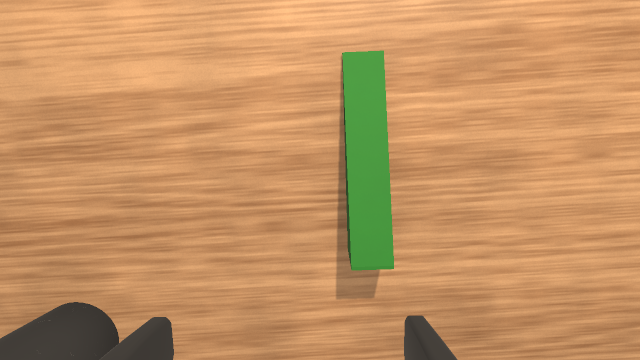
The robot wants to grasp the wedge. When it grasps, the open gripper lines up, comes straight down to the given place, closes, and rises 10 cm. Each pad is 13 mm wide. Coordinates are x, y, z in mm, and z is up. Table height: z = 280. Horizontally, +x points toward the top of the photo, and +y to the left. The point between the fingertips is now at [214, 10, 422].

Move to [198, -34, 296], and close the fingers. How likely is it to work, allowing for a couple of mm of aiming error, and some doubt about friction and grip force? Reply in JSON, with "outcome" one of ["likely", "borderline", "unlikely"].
{"outcome": "likely"}

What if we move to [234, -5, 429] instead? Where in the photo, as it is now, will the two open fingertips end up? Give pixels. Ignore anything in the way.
[221, 279] and [480, 276]

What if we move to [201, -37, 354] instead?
[340, 273] and [478, 272]

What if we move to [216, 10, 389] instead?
[209, 275] and [384, 273]

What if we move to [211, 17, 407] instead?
[171, 317] and [372, 316]

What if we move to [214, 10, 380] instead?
[216, 270] and [380, 269]

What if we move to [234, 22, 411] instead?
[142, 250] and [358, 248]
